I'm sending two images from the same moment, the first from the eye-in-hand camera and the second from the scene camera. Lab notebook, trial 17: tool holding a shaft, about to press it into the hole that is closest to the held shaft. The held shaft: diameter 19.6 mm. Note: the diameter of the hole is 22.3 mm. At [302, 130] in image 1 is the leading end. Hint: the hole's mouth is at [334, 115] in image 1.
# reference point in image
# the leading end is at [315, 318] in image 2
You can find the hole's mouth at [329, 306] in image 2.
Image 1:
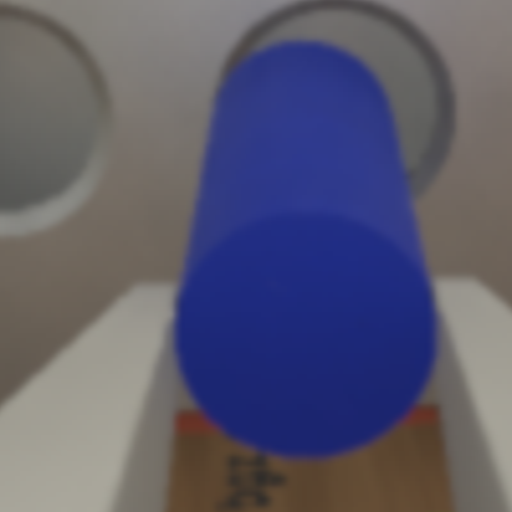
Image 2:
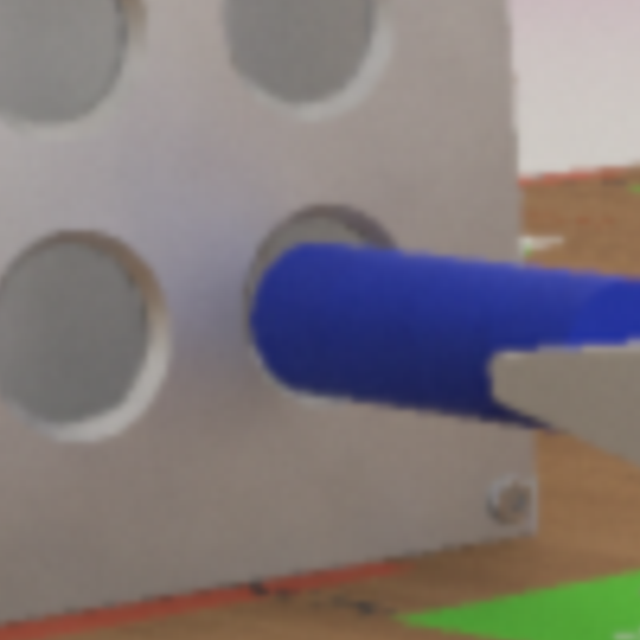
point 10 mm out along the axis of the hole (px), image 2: [376, 312]
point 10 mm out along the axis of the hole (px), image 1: [336, 138]
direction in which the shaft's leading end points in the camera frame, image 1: [0.00, -0.20, 0.98]

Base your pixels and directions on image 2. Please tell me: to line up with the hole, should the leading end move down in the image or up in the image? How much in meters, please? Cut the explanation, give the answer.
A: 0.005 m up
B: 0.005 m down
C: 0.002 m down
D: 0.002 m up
D
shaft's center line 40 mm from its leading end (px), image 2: [511, 344]

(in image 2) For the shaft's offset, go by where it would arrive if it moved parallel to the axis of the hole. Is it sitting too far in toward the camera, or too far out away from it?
Too far in toward the camera

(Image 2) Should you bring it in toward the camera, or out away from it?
Out away from it
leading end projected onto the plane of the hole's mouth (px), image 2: [306, 317]
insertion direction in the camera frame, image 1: [0.00, -0.21, 0.98]
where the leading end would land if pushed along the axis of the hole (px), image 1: [302, 125]
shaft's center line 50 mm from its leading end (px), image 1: [305, 282]

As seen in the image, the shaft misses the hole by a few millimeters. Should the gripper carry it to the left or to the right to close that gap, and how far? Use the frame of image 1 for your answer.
To the right, 3 mm

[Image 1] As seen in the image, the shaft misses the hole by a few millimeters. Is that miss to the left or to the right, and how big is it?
To the left, 3 mm
